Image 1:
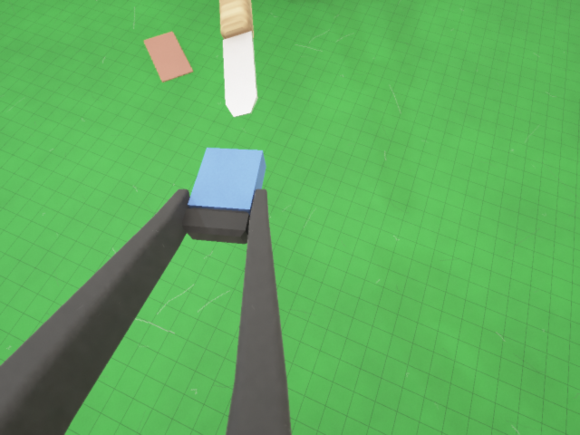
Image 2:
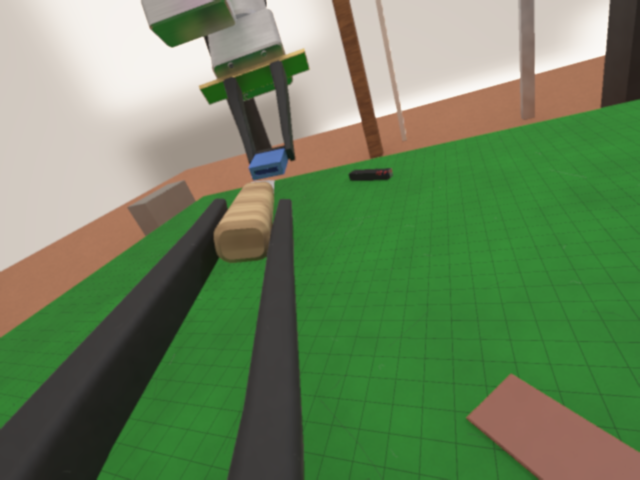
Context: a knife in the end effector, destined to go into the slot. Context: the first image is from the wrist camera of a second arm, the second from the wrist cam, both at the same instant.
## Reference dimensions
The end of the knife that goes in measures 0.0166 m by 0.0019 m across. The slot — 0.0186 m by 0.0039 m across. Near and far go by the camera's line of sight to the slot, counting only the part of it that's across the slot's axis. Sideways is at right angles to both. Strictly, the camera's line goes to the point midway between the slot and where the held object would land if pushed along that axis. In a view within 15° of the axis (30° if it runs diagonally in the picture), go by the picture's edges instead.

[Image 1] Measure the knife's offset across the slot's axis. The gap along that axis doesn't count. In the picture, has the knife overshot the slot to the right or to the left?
It has overshot to the left.
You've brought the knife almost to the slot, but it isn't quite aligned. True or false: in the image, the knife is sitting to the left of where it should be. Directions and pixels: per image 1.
True
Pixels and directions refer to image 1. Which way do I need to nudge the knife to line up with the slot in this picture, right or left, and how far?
Right, 2.8 mm
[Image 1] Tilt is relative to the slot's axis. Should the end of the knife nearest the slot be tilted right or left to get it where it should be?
left
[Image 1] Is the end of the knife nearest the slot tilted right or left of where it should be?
right
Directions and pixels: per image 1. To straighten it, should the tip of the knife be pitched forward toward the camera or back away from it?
The tip should be pitched forward toward the camera.
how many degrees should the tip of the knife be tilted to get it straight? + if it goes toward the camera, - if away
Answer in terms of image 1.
+8°
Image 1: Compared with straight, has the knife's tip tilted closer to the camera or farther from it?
Farther from the camera.
